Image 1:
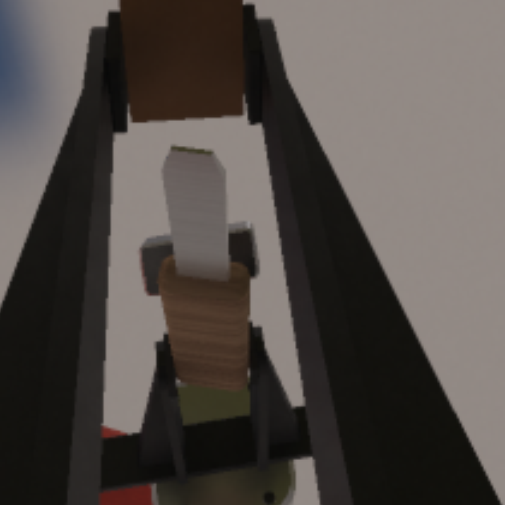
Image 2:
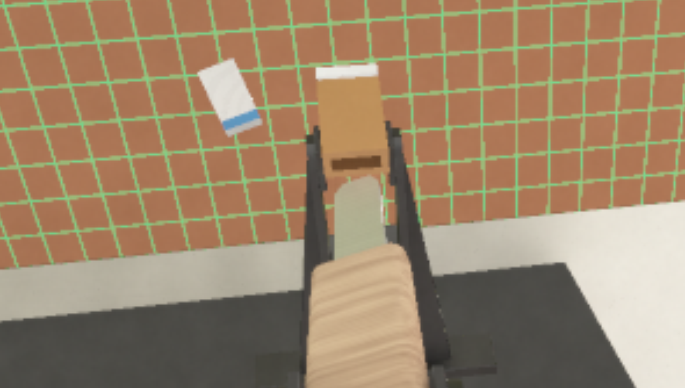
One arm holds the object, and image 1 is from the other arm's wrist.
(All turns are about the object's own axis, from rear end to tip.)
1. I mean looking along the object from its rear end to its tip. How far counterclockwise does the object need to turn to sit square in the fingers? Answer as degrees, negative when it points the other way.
-17
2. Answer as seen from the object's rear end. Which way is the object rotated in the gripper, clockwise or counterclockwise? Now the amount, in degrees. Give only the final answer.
17° counterclockwise
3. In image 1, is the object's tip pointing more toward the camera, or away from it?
Toward
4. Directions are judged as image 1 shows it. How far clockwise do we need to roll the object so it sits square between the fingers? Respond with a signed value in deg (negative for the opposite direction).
-17
